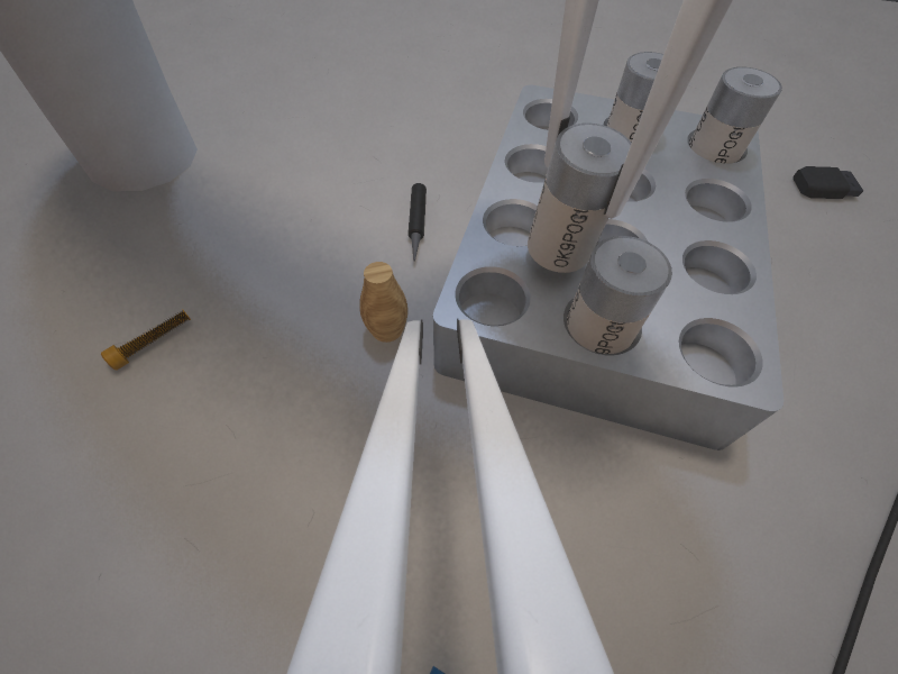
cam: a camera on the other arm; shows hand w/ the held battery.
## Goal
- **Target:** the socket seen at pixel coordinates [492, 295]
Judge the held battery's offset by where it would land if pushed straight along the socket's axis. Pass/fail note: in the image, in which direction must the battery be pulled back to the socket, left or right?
Left

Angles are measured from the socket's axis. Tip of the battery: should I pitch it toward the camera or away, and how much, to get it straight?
Toward, 2.3°

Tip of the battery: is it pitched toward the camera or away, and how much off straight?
Away, 2.3°

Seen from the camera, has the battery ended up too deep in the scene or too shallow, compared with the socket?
Too deep

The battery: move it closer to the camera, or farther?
Closer

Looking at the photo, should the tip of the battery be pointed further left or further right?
It should be pointed further right.

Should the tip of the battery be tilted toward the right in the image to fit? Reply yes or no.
yes
